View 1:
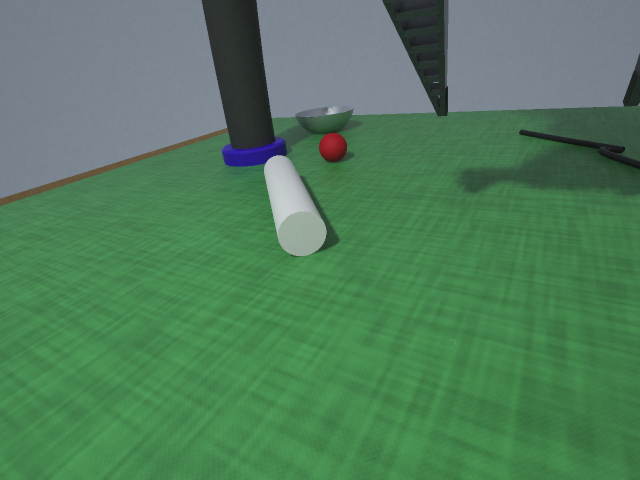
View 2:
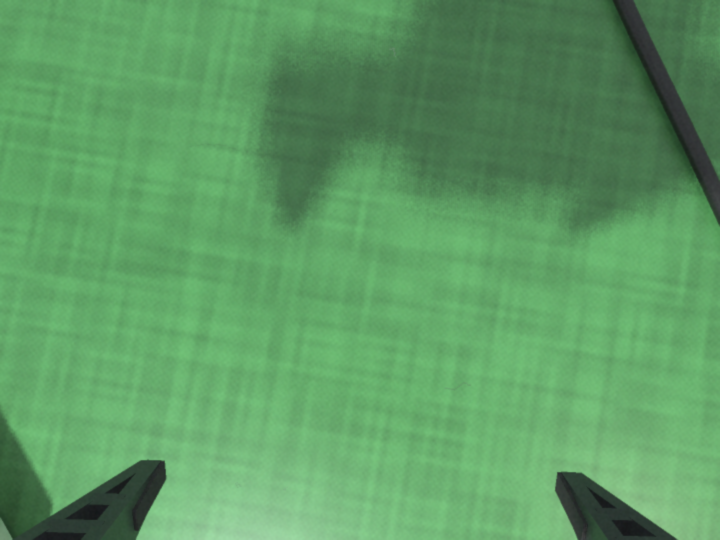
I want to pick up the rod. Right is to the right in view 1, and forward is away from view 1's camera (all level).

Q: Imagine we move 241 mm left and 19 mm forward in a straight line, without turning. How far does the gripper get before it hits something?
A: All the way
